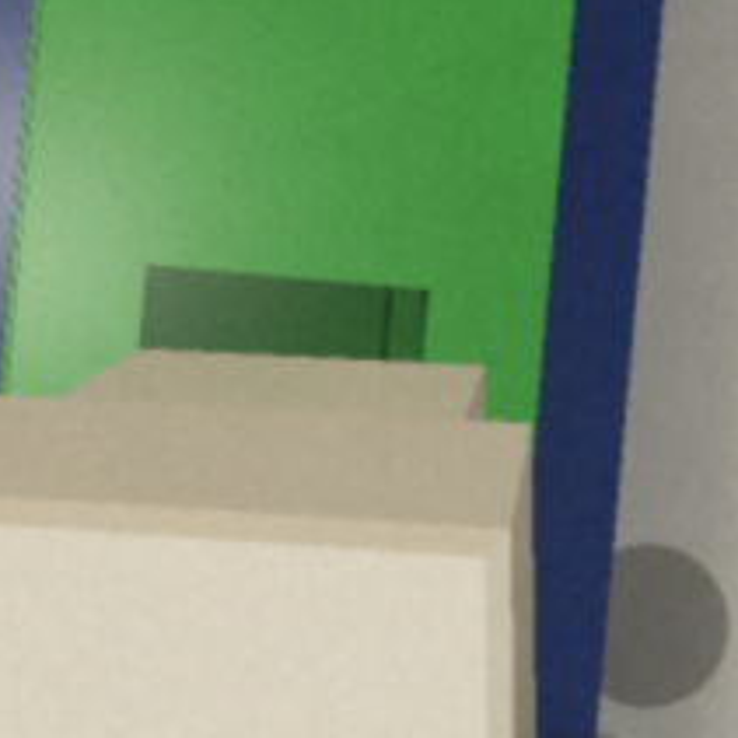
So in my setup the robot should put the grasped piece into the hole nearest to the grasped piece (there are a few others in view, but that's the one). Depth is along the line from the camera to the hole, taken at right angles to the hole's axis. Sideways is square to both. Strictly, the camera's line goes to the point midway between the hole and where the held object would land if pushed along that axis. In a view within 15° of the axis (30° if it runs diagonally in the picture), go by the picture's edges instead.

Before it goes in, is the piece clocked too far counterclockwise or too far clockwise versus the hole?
counterclockwise
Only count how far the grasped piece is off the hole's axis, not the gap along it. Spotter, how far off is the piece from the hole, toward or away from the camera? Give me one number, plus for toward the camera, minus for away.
+4.7 mm
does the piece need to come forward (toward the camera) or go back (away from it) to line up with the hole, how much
back, 4.7 mm
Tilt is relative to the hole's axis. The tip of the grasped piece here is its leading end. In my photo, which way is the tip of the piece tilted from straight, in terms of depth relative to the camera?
Away from the camera
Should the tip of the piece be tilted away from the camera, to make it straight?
No
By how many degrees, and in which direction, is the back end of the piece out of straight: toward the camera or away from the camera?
13°, toward the camera
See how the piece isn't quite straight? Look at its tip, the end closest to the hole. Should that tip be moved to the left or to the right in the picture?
Left
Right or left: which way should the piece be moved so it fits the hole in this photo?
right
